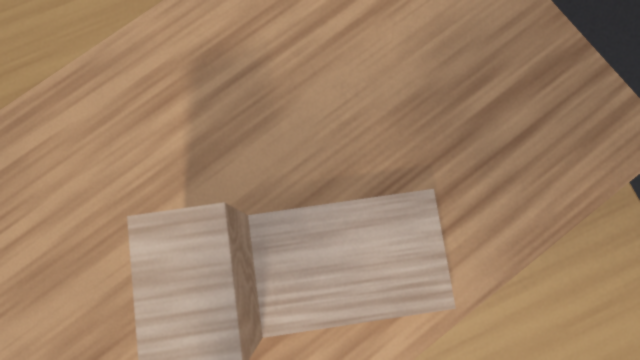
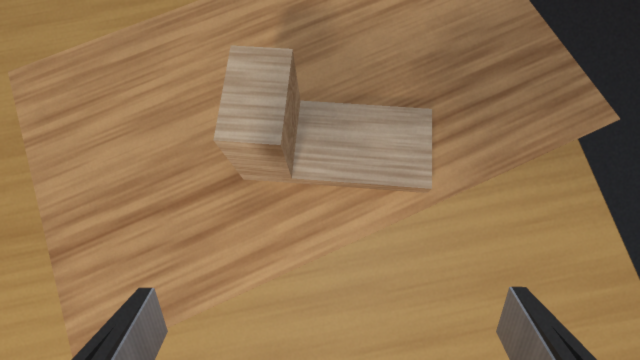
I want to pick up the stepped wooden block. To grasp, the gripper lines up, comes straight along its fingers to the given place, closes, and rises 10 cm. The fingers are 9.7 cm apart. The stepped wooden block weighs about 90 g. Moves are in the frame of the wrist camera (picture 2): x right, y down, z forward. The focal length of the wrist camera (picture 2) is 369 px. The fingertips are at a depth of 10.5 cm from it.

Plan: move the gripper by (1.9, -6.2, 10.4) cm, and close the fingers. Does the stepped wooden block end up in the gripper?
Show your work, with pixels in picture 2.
Open fingertips: (273, 137) and (445, 135)
Their height above the table: 2.9 cm
Way in: a finger hits the stepped wooden block at (261, 145).
Answer: No.
